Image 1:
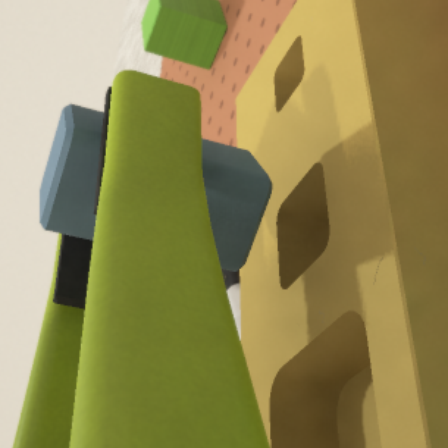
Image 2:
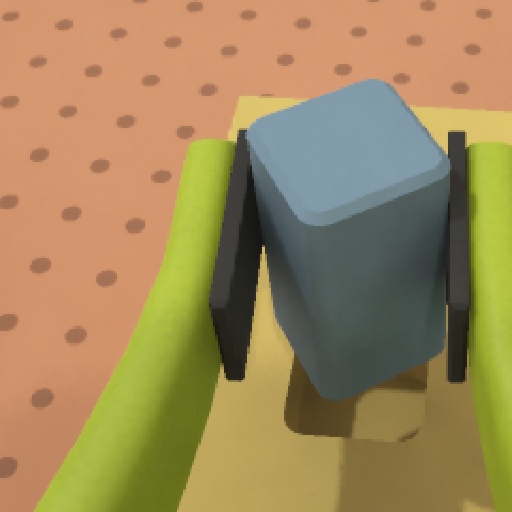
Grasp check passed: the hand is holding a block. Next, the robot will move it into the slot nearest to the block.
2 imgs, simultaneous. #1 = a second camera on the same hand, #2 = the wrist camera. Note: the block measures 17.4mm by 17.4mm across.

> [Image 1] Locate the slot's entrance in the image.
(301, 226)

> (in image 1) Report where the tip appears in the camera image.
(246, 210)

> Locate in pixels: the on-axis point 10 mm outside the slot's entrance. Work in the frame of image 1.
(248, 213)

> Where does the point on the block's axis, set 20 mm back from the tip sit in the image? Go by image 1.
(134, 183)

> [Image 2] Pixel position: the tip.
(359, 331)

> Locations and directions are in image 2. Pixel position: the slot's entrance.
(358, 378)

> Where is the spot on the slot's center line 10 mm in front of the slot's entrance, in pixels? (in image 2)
(355, 334)

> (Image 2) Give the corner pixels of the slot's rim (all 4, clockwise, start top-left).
(301, 318), (431, 327), (420, 443), (279, 433)

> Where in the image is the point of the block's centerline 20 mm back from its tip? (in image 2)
(352, 228)

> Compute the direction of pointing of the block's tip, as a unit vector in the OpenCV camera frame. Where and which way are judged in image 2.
[-0.01, 0.68, 0.73]

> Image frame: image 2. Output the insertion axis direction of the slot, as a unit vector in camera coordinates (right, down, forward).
[-0.01, 0.68, 0.73]

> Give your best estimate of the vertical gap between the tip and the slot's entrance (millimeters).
11 mm

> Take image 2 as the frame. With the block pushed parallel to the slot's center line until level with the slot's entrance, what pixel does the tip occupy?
(362, 377)

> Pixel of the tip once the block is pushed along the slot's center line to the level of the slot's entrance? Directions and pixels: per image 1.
(302, 223)

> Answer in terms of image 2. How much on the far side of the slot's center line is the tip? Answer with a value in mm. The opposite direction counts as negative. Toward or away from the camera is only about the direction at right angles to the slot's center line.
0

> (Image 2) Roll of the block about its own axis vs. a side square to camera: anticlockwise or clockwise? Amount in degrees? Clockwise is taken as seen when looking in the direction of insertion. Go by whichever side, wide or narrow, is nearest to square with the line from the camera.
Anticlockwise, 24°

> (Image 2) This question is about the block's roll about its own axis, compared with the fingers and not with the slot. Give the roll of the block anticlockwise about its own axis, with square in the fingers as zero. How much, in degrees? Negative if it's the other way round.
30

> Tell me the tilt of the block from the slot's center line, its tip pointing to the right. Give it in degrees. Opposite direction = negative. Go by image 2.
0

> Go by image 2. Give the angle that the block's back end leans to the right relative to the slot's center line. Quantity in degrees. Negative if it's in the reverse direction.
0

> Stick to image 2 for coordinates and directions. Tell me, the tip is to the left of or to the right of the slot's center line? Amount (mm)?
Right, 1 mm

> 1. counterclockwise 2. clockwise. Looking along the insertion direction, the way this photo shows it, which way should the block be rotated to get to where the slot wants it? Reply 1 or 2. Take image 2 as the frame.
2

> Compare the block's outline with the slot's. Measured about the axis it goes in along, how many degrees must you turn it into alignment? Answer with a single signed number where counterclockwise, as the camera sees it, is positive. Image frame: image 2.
-34 degrees
